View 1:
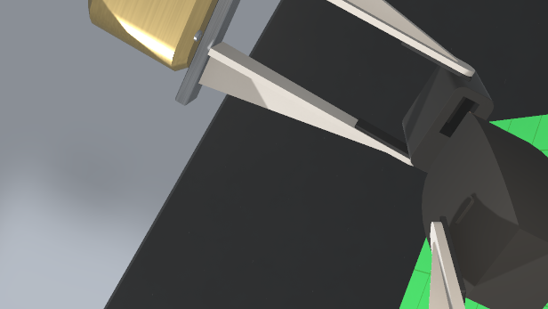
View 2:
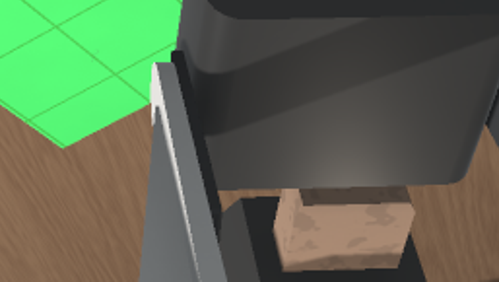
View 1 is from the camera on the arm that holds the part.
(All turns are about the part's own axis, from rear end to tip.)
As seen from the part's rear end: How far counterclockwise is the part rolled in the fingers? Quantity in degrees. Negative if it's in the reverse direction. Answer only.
-28.3
